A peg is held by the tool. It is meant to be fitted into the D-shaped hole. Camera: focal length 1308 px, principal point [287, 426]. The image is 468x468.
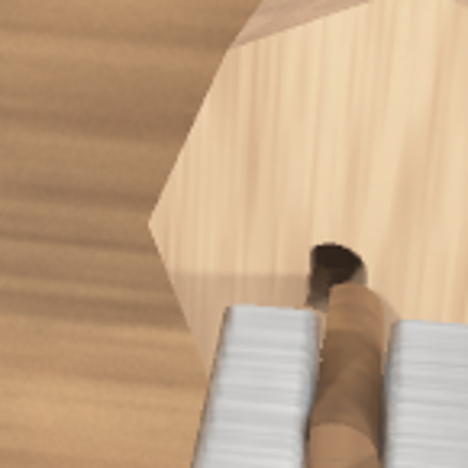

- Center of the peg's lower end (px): [349, 316]
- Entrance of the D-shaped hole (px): [329, 279]
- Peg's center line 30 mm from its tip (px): [334, 451]
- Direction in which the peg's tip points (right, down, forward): [0.08, -0.43, 0.90]
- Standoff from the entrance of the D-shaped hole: 2 mm
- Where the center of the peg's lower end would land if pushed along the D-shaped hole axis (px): [349, 309]
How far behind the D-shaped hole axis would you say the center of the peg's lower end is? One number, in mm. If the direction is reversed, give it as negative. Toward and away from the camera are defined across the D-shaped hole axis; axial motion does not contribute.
3
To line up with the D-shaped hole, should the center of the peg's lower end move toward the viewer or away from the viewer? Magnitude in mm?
Toward, 3 mm
